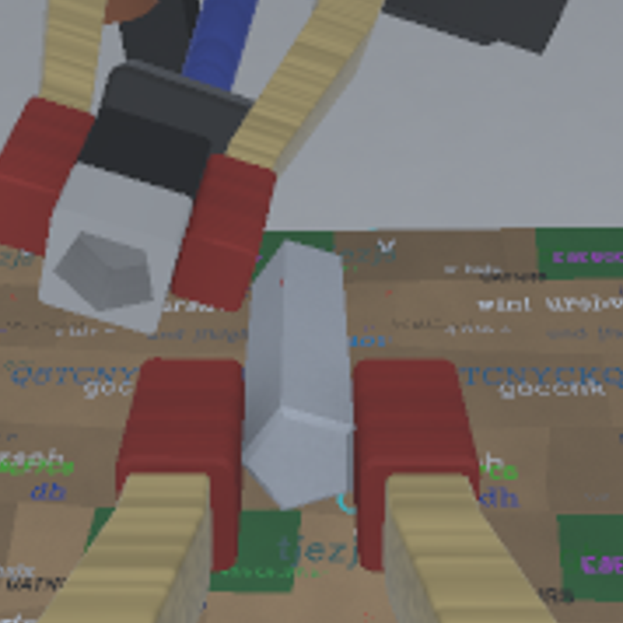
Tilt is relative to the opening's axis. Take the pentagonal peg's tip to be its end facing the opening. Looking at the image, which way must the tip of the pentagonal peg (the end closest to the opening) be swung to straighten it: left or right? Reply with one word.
right
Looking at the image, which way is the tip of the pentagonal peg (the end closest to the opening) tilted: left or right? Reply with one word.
left
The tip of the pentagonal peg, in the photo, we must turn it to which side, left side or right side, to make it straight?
right
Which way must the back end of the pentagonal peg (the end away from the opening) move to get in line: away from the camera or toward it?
Away from the camera
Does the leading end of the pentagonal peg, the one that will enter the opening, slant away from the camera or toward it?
away
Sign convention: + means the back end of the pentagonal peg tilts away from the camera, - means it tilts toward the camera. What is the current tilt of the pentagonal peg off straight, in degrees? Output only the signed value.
-19
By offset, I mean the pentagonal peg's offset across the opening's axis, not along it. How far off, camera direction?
10 mm too close to the camera.
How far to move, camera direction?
10 mm away from the camera.
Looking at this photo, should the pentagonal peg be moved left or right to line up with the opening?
It should be moved left.
